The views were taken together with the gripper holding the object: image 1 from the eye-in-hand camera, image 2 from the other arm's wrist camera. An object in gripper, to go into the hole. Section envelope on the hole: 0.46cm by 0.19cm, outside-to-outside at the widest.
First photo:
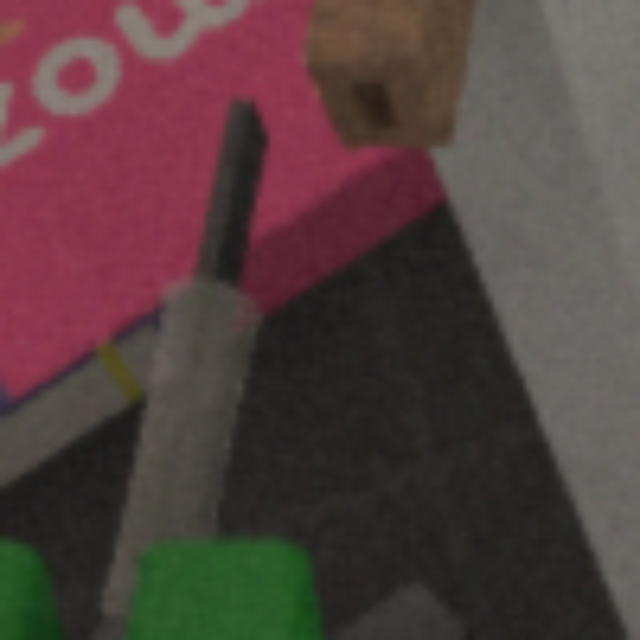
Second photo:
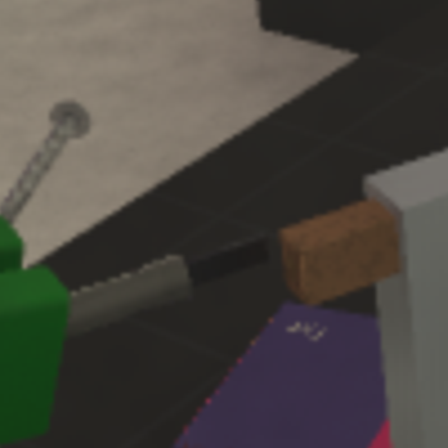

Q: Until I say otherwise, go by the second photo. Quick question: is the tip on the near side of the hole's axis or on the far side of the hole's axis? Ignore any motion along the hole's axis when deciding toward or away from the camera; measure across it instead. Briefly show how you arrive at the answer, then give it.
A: The second photo: tip at (265, 246), hole at (292, 269)
The first photo: tip at (250, 116), hole at (377, 106)
Let g be the gap along the axis, d the offset away from the second photo's camera, and s the offset downward in the second photo
s ≈ -4.3 mm
In the second photo it looks 2.6 mm out along the axis: 0.95 g + 0.32 d = 2.6
In the first photo it looks -7.3 mm across the axis (right is positive): -0.6 d + 0.8 s = -7.3
Solving: g = 0.6 mm, d = 6.4 mm
Final answer: Far side
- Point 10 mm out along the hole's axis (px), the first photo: (350, 251)
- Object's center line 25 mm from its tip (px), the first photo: (175, 492)
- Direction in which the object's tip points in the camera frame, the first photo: [0.10, -0.90, 0.42]
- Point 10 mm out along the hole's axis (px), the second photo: (229, 291)
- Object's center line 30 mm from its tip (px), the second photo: (73, 314)
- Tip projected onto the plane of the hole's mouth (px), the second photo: (269, 245)
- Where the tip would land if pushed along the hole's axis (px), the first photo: (252, 107)
